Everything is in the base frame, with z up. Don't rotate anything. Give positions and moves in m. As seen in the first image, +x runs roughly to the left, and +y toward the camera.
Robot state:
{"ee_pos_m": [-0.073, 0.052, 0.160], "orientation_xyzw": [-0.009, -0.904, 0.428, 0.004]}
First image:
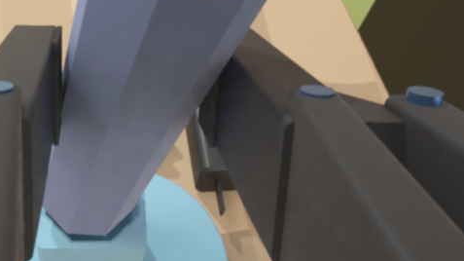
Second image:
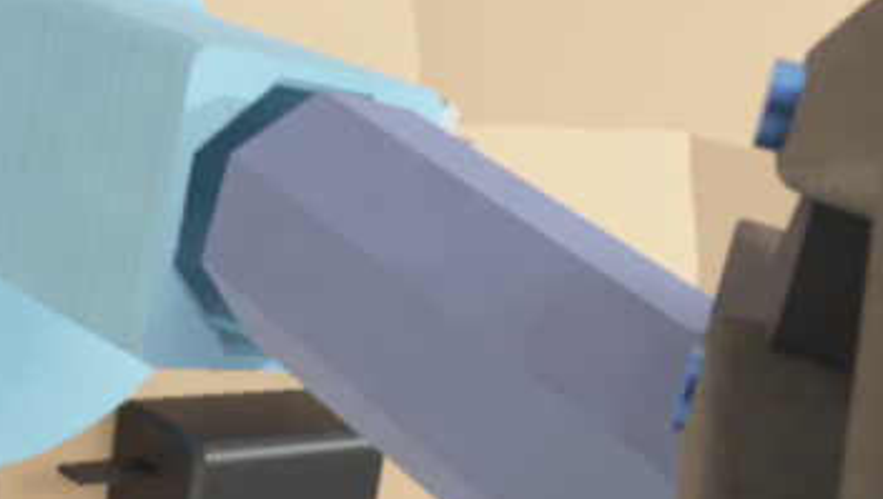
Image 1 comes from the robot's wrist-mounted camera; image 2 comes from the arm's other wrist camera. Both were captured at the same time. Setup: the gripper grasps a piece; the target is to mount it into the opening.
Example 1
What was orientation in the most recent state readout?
[-0.009, -0.904, 0.428, 0.004]
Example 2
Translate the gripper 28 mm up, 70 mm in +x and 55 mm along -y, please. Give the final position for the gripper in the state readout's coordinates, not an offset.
[-0.003, -0.003, 0.188]
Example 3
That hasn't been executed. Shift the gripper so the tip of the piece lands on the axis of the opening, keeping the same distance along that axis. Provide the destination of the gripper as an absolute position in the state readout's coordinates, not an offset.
[-0.074, 0.052, 0.160]
